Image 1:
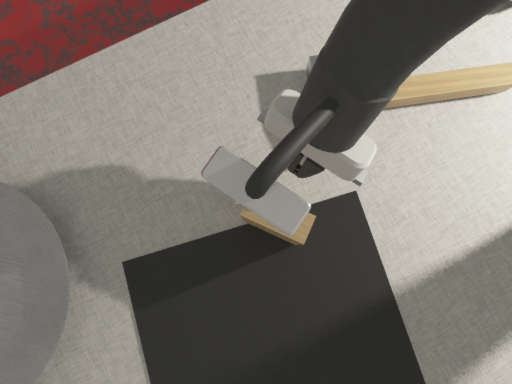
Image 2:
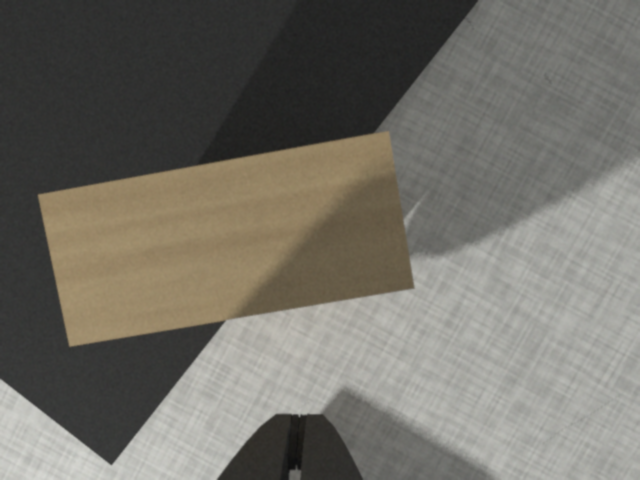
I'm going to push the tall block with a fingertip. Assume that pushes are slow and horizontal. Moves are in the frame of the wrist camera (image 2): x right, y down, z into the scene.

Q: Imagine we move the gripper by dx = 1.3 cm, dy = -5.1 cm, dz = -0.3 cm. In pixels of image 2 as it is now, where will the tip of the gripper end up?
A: [345, 241]

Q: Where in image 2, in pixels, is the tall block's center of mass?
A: [257, 232]

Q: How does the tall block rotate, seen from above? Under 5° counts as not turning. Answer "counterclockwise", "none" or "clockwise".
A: counterclockwise
